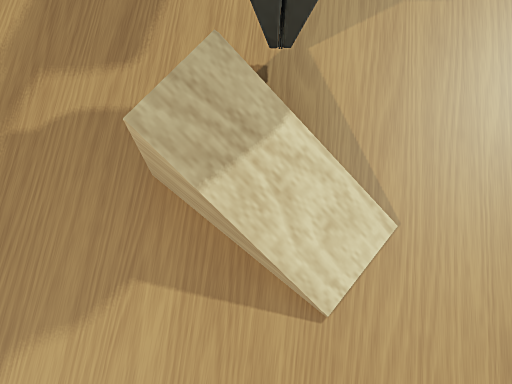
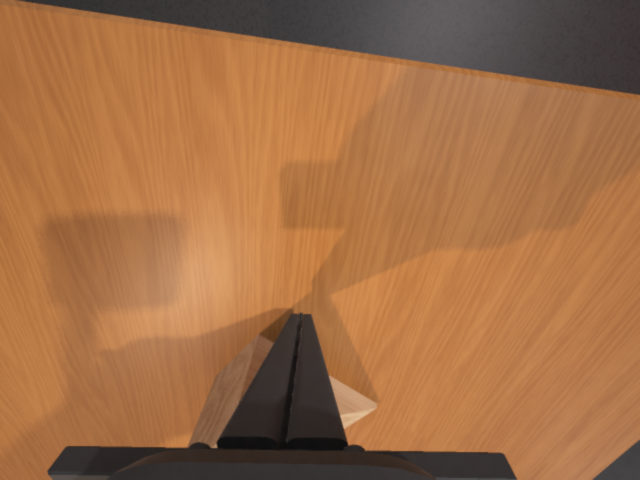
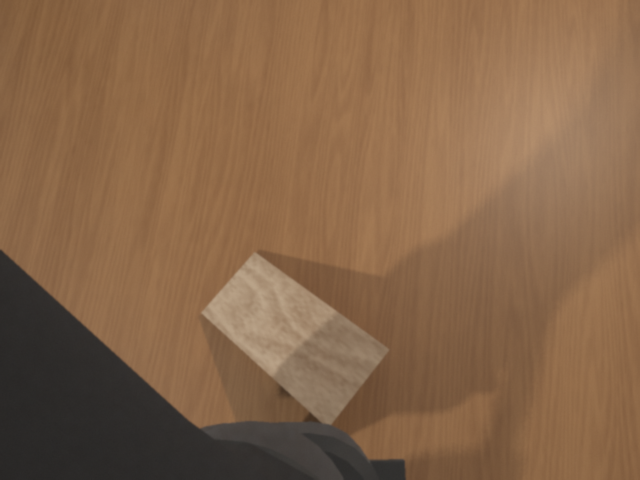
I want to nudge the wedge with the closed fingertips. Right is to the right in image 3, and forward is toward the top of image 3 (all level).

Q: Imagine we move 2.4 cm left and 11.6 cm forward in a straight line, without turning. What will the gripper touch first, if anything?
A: The wedge
